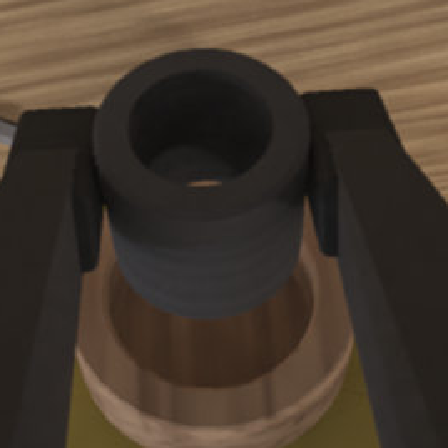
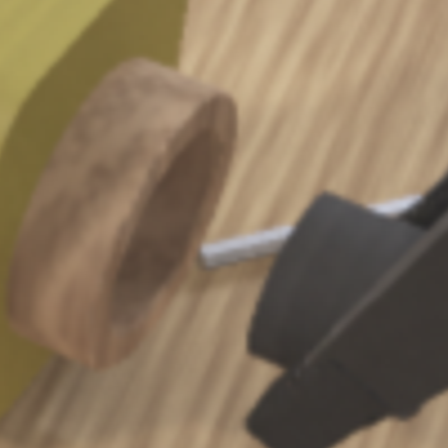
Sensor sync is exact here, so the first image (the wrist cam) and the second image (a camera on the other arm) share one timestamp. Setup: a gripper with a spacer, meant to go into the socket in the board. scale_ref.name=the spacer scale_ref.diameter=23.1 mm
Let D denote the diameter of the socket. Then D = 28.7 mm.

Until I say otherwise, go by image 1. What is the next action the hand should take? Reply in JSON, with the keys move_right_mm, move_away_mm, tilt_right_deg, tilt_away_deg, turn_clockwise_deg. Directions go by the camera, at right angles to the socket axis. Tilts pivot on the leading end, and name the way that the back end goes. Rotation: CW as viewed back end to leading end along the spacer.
{"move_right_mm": 0.0, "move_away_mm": 2.2, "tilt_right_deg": 0, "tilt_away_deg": 0, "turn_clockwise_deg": 0}
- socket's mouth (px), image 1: x=210, y=286
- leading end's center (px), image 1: x=207, y=233
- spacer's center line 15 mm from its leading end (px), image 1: x=202, y=162
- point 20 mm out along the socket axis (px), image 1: x=205, y=207
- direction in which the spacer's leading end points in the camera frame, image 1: [0.05, 0.62, 0.78]
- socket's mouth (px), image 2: x=165, y=234
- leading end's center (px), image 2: x=289, y=274
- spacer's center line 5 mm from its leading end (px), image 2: x=324, y=289
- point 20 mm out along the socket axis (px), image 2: x=303, y=292
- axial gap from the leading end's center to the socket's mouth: 17.6 mm
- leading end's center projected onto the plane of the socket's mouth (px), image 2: x=167, y=223
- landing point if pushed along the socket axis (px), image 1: x=211, y=300
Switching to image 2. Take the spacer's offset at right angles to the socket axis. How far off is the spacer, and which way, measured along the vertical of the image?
1.5 mm toward the top
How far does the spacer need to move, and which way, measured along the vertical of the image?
1.5 mm toward the bottom
